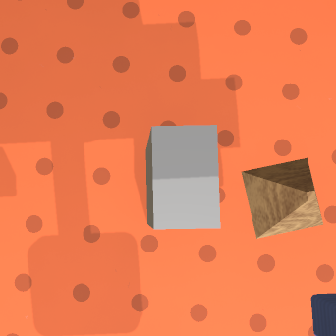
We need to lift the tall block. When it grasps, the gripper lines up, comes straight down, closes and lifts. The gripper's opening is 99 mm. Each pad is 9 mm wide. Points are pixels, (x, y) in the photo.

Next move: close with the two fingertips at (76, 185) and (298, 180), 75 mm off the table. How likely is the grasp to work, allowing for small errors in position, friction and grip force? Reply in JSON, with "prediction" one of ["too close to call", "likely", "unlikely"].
{"prediction": "too close to call"}
